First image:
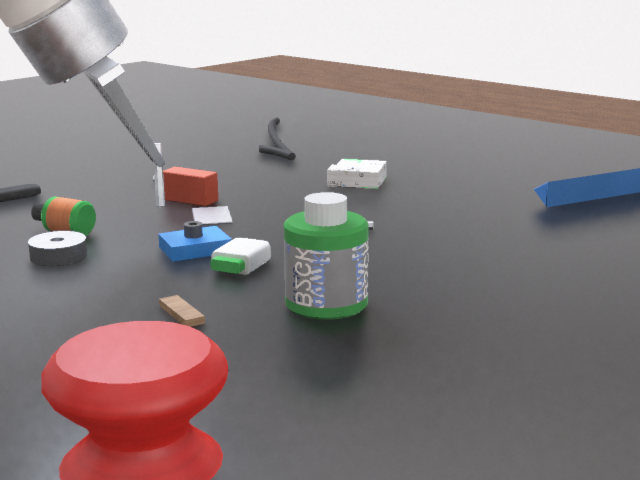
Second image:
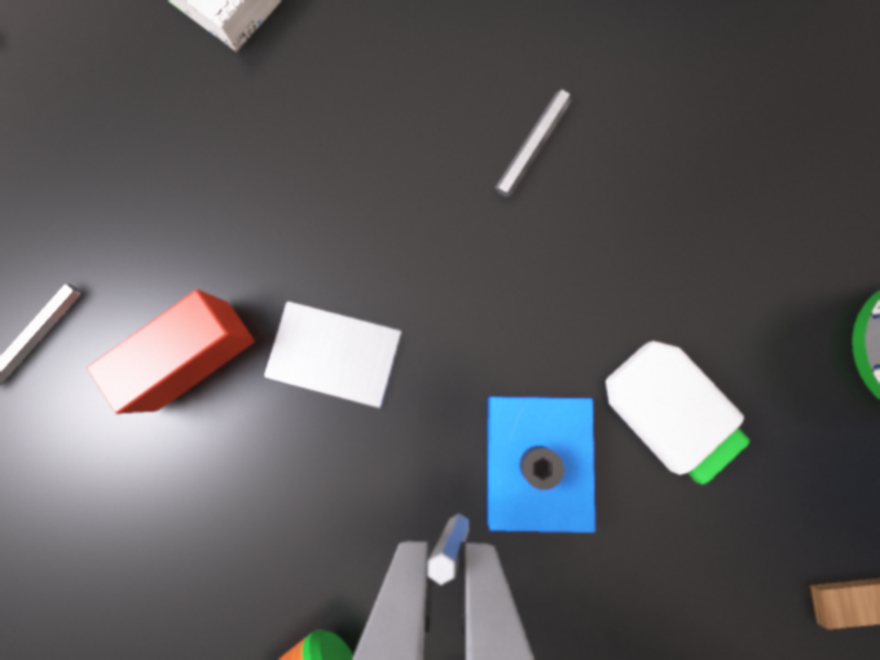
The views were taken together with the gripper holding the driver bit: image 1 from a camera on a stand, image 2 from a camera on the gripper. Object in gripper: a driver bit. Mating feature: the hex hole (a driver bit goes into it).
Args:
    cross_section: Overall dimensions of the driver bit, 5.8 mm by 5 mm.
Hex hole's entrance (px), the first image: (192, 223)
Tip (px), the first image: (160, 206)
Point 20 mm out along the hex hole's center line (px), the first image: (191, 192)
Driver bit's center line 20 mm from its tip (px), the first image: (158, 174)
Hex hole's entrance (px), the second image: (543, 469)
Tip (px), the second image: (459, 524)
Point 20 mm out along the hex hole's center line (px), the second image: (558, 481)
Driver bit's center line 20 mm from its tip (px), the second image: (451, 543)
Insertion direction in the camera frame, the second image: [0.02, 0.12, 0.99]
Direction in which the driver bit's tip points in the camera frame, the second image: [0.12, 0.15, 0.98]
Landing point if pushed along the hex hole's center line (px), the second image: (458, 518)
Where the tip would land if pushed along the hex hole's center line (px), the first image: (161, 216)

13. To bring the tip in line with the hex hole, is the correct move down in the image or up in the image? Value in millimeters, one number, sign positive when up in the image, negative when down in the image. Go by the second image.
13

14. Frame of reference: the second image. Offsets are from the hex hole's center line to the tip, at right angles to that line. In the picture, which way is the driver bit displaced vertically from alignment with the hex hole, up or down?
Down

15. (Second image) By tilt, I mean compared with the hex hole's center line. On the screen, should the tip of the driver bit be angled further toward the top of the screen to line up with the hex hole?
Yes

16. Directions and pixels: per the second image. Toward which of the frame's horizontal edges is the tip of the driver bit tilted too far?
Toward the bottom edge

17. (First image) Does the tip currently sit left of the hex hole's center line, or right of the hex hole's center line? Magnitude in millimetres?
19 mm left

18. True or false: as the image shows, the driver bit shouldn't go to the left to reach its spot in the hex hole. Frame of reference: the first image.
True
